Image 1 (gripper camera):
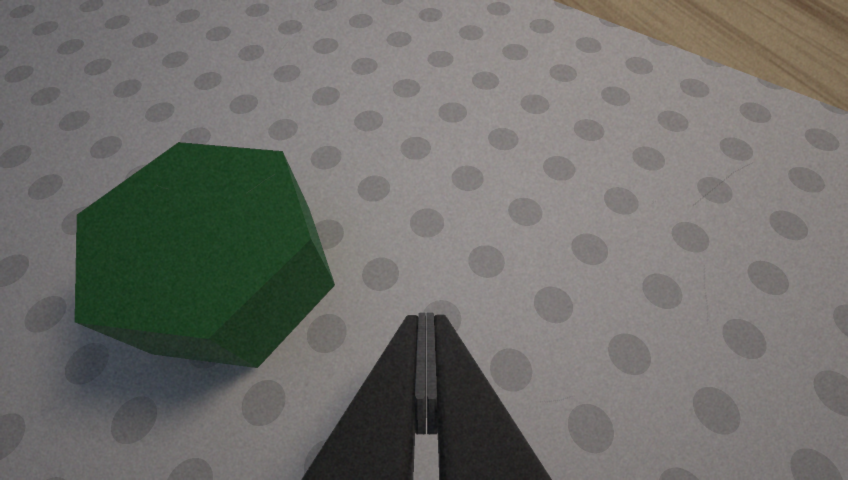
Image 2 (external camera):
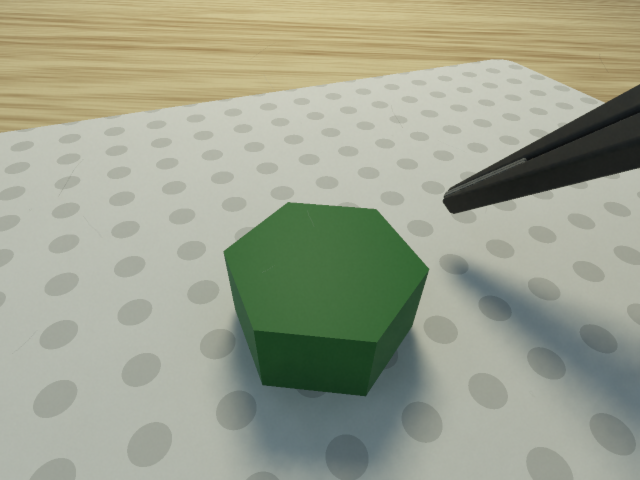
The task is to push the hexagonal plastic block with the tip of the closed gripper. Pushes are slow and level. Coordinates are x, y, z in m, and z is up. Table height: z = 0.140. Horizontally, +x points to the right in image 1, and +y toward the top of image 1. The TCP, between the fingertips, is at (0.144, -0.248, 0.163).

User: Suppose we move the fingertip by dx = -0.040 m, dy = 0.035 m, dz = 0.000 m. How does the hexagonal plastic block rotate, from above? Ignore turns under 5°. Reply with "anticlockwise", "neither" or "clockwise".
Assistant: anticlockwise

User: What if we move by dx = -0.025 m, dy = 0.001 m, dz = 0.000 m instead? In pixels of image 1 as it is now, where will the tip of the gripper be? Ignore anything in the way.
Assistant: (333, 324)
